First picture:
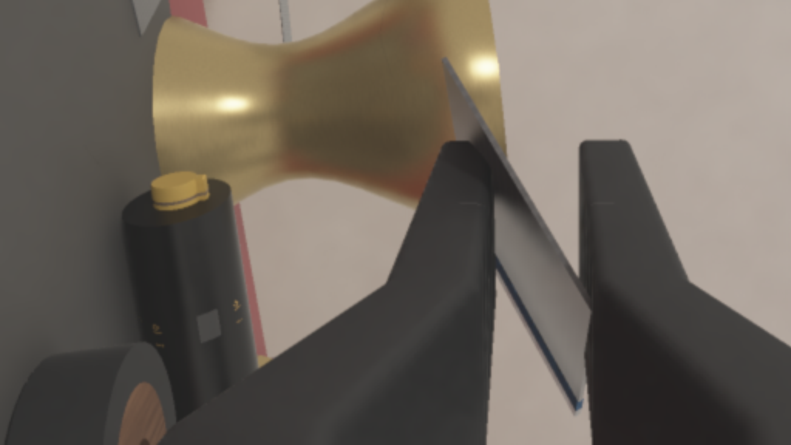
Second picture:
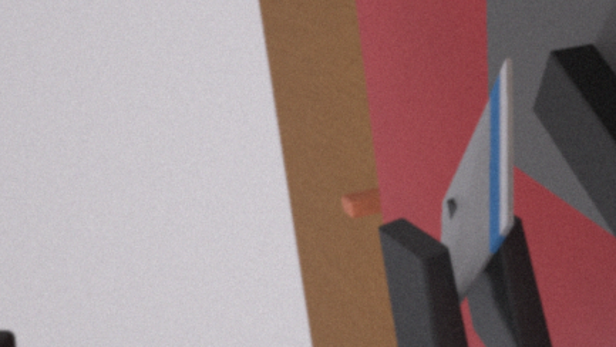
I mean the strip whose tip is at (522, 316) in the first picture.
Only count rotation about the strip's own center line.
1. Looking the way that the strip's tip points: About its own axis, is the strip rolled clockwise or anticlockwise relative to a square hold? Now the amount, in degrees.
29.3° anticlockwise
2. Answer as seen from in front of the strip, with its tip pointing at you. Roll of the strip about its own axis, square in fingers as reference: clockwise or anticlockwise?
Clockwise
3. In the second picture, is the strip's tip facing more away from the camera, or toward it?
Toward
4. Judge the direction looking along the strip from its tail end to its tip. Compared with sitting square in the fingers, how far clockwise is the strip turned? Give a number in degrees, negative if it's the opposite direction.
-29.3
